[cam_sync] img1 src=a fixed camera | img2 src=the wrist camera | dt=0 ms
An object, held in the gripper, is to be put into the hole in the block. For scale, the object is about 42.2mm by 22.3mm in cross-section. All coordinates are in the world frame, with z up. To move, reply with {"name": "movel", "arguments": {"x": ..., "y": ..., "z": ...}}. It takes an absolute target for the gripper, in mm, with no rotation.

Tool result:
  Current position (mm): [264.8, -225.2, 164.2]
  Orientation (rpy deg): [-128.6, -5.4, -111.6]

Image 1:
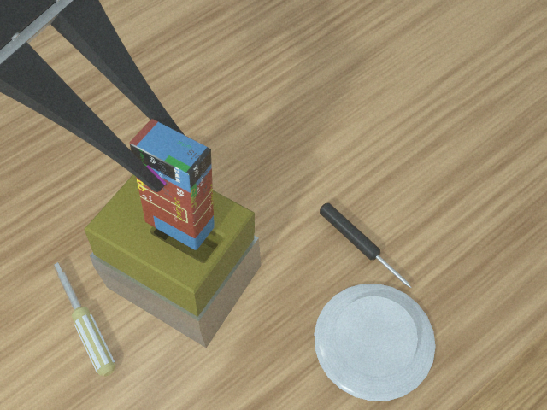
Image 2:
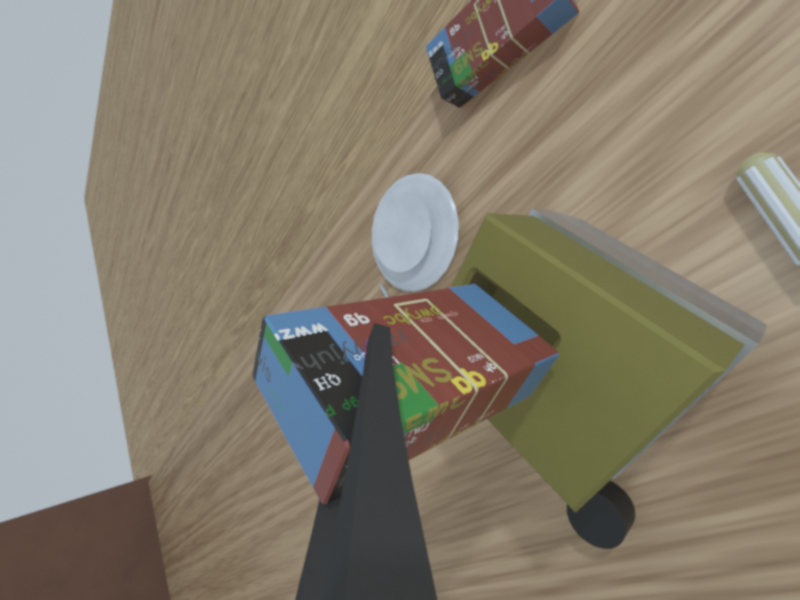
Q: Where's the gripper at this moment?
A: [264.8, -225.2, 164.2]
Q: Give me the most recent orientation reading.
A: [-128.6, -5.4, -111.6]
